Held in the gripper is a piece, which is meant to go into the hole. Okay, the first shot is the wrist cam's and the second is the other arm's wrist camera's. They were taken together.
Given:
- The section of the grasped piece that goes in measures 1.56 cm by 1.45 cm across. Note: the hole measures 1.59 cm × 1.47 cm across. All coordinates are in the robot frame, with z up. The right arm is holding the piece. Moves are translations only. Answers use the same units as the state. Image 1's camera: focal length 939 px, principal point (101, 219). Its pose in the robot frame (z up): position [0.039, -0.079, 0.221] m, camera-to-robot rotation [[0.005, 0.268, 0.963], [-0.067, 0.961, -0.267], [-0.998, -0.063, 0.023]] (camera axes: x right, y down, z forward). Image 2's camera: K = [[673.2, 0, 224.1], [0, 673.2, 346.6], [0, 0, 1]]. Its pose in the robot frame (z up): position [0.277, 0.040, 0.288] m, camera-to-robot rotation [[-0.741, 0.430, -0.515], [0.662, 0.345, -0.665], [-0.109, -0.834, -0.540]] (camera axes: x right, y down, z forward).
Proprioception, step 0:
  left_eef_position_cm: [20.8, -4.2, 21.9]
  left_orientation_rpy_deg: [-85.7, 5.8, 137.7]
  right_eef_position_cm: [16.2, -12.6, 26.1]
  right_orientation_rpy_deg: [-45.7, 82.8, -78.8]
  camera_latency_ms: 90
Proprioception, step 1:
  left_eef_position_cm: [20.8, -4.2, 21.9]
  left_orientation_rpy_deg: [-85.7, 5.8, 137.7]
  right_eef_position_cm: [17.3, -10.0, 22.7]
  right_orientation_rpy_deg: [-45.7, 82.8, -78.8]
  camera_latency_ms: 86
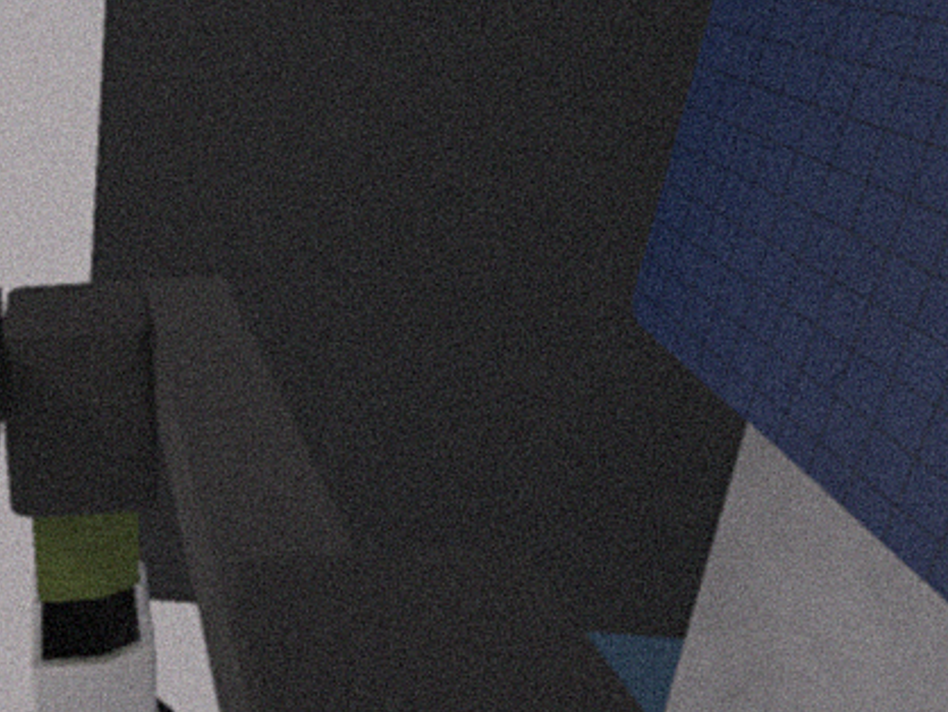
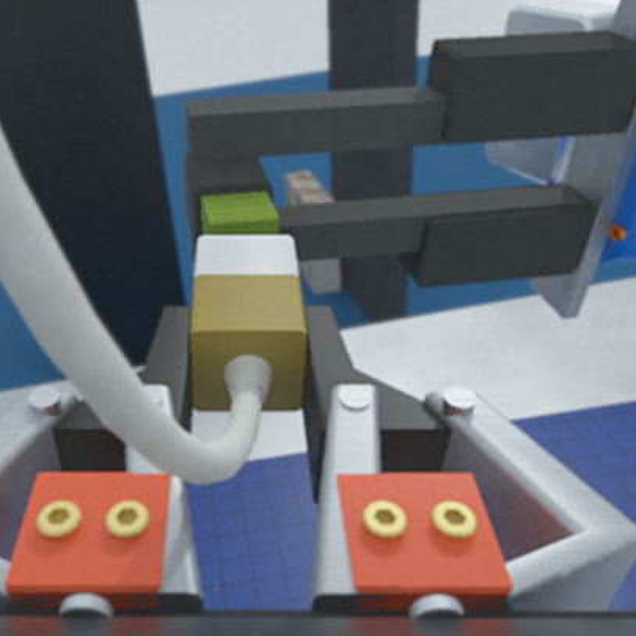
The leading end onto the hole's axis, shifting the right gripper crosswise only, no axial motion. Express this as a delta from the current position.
[0.0, 0.0, 0.0]

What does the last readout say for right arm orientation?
[-45.7, 82.8, -78.8]
